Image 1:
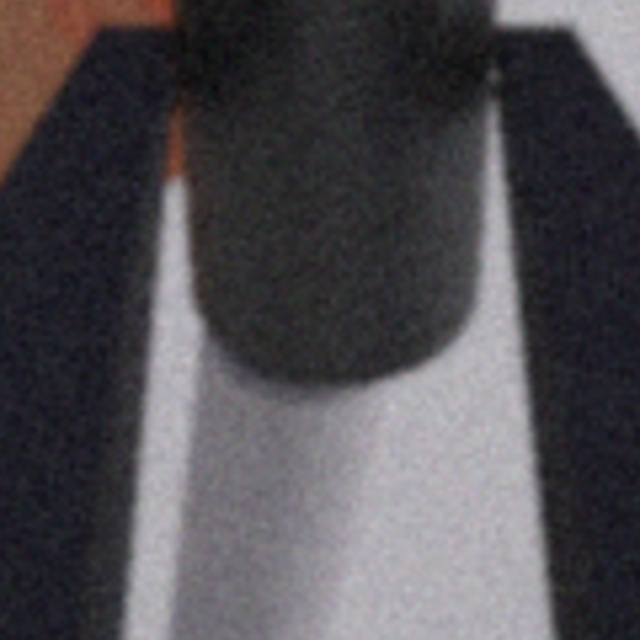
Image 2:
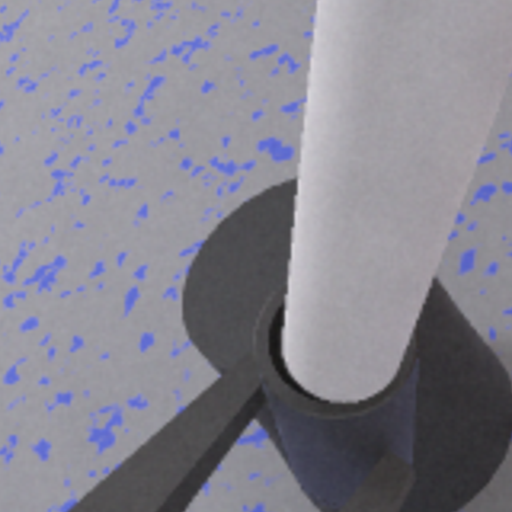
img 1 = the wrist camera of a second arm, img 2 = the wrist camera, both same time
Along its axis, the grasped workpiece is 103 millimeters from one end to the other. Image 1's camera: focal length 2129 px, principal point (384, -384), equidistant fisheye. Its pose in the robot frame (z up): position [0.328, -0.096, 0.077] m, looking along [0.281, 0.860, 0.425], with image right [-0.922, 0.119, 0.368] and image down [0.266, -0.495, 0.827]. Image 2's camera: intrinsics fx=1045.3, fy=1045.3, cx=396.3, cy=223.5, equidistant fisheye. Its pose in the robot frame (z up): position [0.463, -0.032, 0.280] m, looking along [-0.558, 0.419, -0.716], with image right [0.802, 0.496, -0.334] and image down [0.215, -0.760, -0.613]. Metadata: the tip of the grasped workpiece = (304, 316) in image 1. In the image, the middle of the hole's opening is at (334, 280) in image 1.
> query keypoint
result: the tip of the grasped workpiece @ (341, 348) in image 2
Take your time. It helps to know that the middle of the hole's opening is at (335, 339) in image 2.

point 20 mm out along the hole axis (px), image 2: (325, 268)
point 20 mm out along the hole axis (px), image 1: (335, 446)
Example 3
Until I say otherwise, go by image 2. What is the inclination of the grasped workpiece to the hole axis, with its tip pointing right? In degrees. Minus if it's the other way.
-7.5
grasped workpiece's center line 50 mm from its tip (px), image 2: (395, 123)
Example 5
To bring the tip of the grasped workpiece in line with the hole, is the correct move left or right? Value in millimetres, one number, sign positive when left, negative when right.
0.6
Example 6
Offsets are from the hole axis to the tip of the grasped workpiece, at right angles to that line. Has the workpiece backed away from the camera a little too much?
No
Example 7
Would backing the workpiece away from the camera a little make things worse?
No
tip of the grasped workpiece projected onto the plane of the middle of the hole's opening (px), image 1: (304, 292)
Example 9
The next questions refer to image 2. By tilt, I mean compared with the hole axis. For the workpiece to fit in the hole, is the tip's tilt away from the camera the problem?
Yes
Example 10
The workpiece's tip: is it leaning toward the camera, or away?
away
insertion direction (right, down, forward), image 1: [0.01, -0.87, -0.50]
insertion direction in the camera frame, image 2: [0.00, 0.48, 0.88]
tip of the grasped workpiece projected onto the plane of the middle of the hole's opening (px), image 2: (342, 356)
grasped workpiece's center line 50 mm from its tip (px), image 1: (249, 634)
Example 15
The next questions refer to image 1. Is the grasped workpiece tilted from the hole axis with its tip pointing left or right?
right
